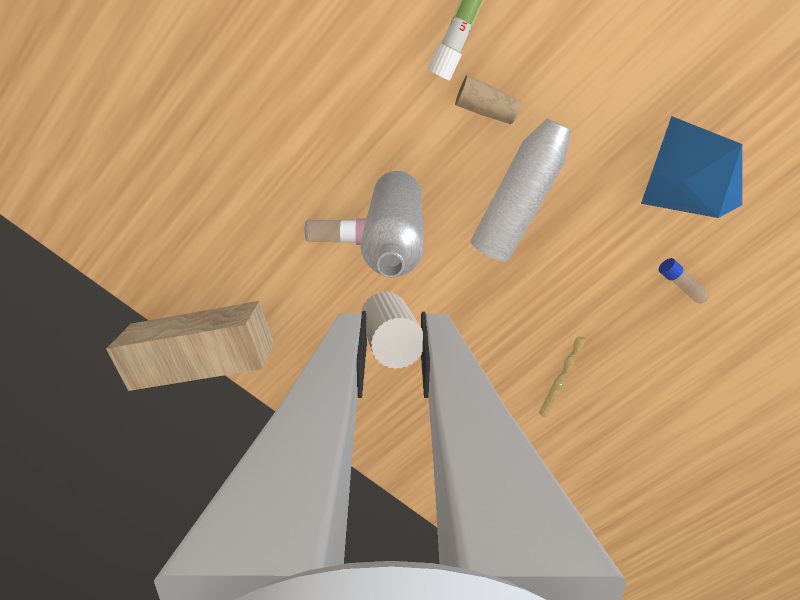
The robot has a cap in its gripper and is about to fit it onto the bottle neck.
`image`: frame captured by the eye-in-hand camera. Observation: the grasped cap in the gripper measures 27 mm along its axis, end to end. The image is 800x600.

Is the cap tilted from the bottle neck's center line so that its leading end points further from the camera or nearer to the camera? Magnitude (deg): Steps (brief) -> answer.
Leading end at (384, 314)
20 mm back along its center line: (394, 334)
If it were straight, that would be at (381, 343)
The difference has a component of 8.8 px nearer to the camera
At about 2.69 px/mm, that's 8.8 / 2.69 = 3.3 mm
Its back end leans asin(3.3 / 20) = 9° that way, so its leading end points further from the camera
So: 9° further
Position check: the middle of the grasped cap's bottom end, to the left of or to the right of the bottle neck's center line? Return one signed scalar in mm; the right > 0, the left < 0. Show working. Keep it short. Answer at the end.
Leading end at (384, 314), bottle neck at (390, 265)
Gap along the axis ≈ 36.3 mm
Pushed straight on, it lands at (388, 273)
Its miss has a component of 1.3 px to the left
Scale that way ≈ 2.41 px/mm
Offset = 1.3 / 2.41 = 0.5 mm
So: -0.5
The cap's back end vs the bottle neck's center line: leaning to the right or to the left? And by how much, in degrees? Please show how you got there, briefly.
Leading end at (384, 314)
20 mm back along its center line: (394, 334)
If it were straight, that would be at (381, 343)
The difference has a component of 12.0 px to the right
At about 3.11 px/mm, that's 12.0 / 3.11 = 3.9 mm
Its back end leans asin(3.9 / 20) = 11° that way, so its leading end points to the left
So: 11° right
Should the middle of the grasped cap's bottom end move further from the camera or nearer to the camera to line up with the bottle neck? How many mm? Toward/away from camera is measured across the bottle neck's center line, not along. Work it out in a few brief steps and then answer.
Leading end at (384, 314), bottle neck at (390, 265)
Gap along the axis ≈ 36.3 mm
Pushed straight on, it lands at (388, 273)
Its miss has a component of 8.6 px further from the camera
Scale that way ≈ 2.22 px/mm
Offset = 8.6 / 2.22 = 3.9 mm
So: 3.9 mm nearer
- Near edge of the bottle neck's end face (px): (391, 252)
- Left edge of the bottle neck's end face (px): (376, 263)
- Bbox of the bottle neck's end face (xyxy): [376, 252, 404, 278]
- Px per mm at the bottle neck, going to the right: 2.4
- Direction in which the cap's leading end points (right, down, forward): [-0.19, -0.32, 0.93]
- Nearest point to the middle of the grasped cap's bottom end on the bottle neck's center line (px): (386, 304)
